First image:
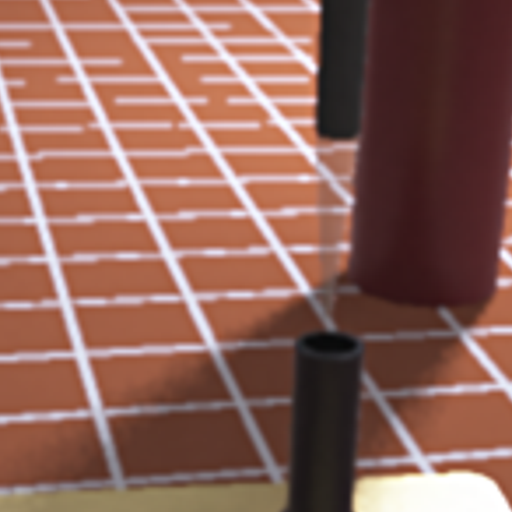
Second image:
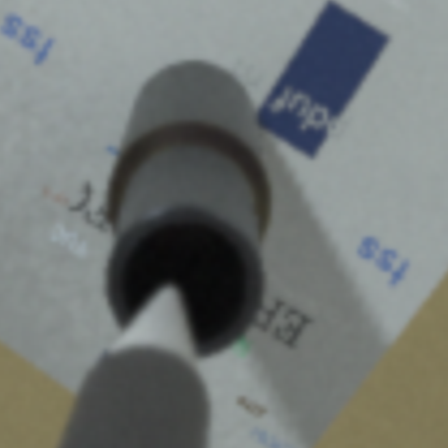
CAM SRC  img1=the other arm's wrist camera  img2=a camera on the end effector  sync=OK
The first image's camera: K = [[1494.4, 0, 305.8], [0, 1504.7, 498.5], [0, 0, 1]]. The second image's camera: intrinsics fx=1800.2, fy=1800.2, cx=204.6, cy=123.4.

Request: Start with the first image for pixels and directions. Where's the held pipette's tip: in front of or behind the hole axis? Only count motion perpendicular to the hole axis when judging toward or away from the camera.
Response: behind
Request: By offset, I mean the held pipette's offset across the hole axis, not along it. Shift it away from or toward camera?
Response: Toward
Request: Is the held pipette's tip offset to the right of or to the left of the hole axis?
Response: left
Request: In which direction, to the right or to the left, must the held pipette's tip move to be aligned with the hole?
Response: right
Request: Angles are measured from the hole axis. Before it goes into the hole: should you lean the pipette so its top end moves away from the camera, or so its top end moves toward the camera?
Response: toward
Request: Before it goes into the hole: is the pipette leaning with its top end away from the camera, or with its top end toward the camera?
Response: away
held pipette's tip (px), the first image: (326, 318)
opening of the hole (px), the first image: (330, 343)
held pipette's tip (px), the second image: (168, 296)
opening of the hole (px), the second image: (184, 284)
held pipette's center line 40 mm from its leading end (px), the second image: (141, 421)
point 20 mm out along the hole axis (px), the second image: (182, 339)
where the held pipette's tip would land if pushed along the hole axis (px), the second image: (169, 284)
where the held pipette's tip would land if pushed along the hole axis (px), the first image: (325, 341)
